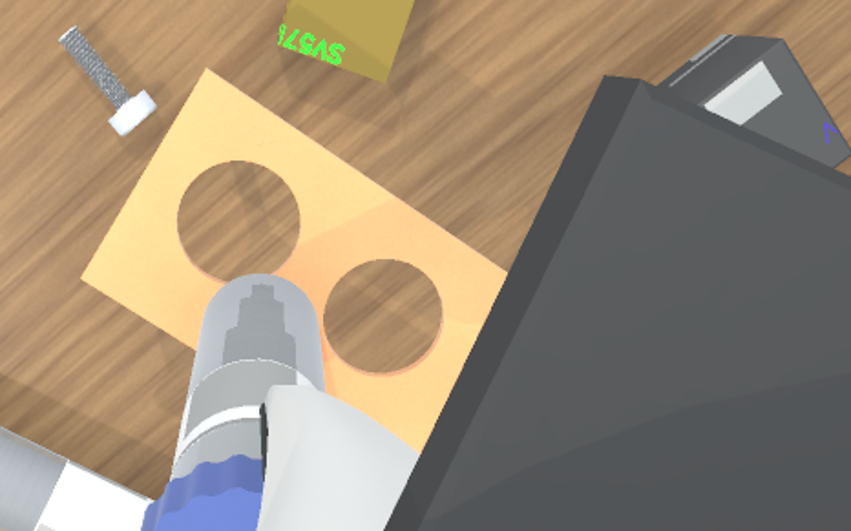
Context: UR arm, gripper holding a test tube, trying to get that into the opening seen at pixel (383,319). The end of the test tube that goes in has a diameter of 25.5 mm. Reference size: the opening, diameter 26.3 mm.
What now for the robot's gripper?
Swing the test tube's back end 3° toward the top of the picture, pivoting on its tip. Move the test tube 26.8 mm to the right and 2.2 mm toward the top of the picture. Then guide it straight in.
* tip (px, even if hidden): (260, 330)
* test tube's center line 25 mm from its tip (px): (258, 366)
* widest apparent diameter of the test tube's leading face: 105 px
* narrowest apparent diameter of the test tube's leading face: 101 px
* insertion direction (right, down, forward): [-0.01, -0.38, 0.93]
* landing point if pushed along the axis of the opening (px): (260, 329)
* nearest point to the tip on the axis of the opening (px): (383, 319)
